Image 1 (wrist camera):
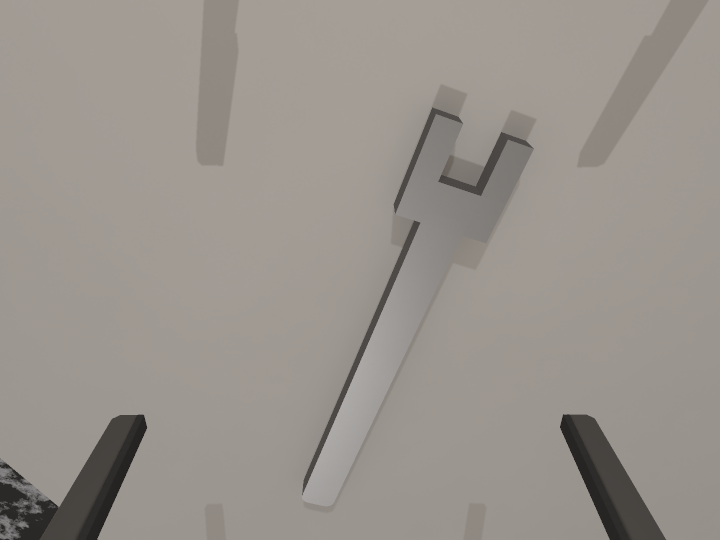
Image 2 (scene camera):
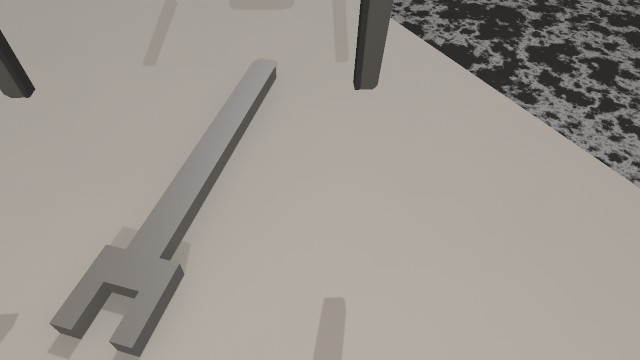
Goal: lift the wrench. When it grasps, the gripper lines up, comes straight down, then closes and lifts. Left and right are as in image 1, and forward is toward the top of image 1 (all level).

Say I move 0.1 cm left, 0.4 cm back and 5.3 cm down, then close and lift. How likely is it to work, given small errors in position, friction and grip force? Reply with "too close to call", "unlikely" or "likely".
likely

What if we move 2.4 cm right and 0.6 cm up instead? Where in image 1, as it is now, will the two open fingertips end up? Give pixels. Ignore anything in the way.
(244, 438) and (674, 438)

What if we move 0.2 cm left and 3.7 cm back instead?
(164, 523) and (528, 522)
